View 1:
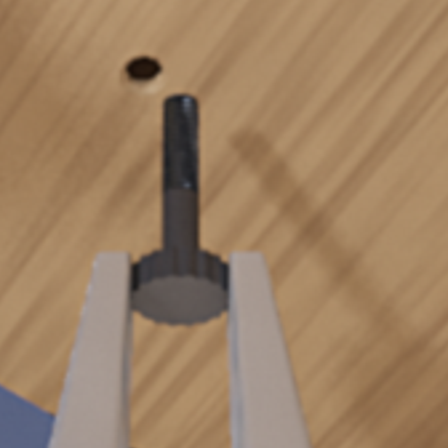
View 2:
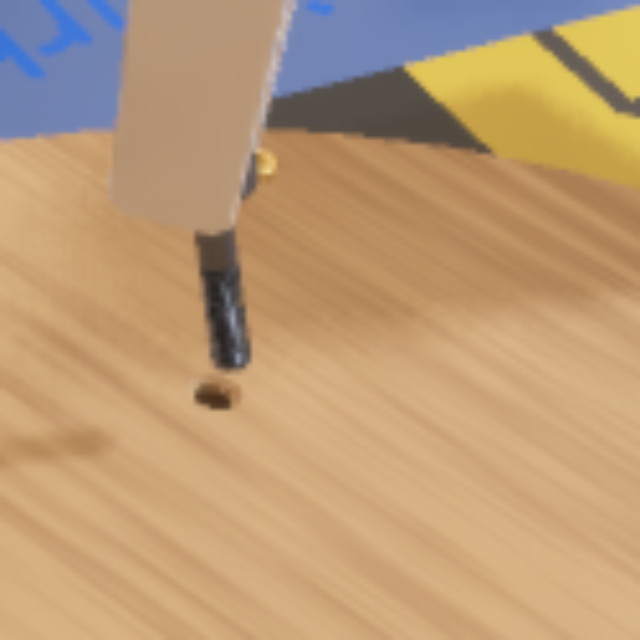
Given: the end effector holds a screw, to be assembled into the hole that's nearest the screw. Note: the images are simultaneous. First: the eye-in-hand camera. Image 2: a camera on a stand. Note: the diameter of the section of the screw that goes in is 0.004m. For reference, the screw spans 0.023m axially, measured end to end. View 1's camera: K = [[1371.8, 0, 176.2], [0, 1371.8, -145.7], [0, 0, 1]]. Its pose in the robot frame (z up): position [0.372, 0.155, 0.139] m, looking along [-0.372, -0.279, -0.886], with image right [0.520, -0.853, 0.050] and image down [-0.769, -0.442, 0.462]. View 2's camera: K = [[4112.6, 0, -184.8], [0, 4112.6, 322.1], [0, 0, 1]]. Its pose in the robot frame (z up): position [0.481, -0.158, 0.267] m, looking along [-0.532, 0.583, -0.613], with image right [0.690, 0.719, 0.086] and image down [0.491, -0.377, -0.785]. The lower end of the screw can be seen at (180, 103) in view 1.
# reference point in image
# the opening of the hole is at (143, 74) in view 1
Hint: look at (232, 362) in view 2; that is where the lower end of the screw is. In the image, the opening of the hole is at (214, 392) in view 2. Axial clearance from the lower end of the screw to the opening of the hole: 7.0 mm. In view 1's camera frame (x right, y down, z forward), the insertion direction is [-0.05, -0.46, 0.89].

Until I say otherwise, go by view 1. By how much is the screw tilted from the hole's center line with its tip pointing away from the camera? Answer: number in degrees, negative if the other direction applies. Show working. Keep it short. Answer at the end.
Tip at (180, 103)
20 mm back along its center line: (180, 274)
If it were straight, that would be at (192, 236)
The difference has a component of 42.7 px away from the camera
At about 7.96 px/mm, that's 42.7 / 7.96 = 5.4 mm
Its rear end leans asin(5.4 / 20) = 16° that way, so its tip points toward the camera
So: -16
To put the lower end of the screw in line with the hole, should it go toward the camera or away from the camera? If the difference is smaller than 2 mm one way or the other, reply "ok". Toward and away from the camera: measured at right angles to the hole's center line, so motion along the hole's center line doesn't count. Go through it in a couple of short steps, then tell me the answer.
View 1: tip at (180, 103), hole at (143, 74)
View 2: tip at (232, 362), hole at (214, 392)
Let g be the gap along the axis, d the offset away from view 1's camera, and s the offset to the right in view 1
s ≈ 3.8 mm
In view 1 it looks 3.2 mm out along the axis: 0.6 g + 0.8 d - 0.02 s = 3.2
In view 2 it looks 3.2 mm out along the axis: 0.79 g + 0.01 d - 0.62 s = 3.2
Solving: g = 7.0 mm, d = -1.2 mm
So: ok
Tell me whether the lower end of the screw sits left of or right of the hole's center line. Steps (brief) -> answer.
Tip at (180, 103), hole at (143, 74)
Gap along the axis ≈ 7.0 mm
Pushed straight in, it lands at (177, 63)
Its miss has a component of 34.2 px right
Scale that way ≈ 9.04 px/mm
Offset = 34.2 / 9.04 = 3.8 mm
So: right
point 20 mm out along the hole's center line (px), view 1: (149, 198)
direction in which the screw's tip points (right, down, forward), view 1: [0.00, -0.69, 0.73]
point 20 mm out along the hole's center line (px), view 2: (245, 230)
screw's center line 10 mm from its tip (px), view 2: (220, 274)
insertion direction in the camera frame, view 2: [-0.09, 0.79, 0.61]
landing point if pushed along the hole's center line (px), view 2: (221, 417)
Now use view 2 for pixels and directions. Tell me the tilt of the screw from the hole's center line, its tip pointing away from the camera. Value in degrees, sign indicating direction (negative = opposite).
-4
